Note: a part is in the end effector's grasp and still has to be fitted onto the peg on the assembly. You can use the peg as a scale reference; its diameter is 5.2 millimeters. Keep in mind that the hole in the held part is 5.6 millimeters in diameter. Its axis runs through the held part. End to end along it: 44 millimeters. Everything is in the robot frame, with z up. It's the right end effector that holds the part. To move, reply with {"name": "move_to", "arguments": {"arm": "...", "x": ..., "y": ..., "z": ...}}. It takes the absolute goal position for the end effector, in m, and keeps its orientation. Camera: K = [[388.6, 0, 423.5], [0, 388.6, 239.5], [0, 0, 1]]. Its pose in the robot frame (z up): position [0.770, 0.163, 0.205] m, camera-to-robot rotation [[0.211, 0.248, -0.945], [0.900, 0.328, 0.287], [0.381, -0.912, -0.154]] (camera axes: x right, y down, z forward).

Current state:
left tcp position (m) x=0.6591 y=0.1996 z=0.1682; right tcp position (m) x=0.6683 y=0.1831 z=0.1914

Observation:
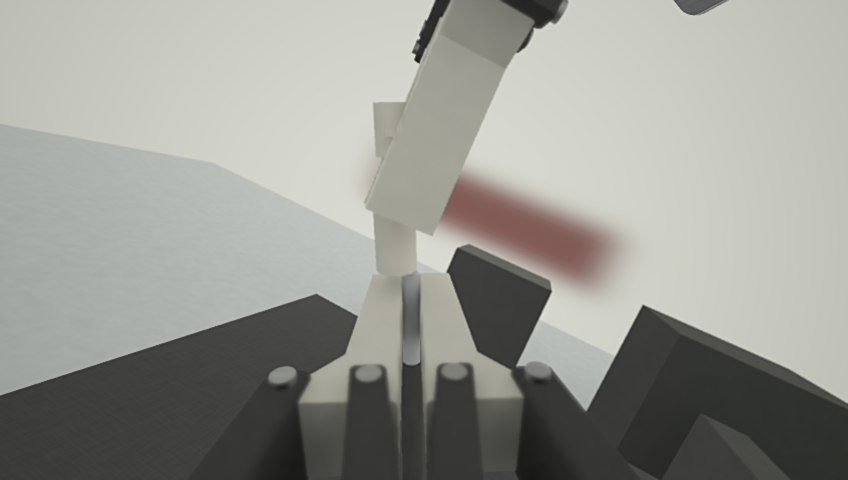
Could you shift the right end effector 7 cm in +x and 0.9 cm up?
{"name": "move_to", "arguments": {"arm": "right", "x": 0.7383, "y": 0.1831, "z": 0.2004}}
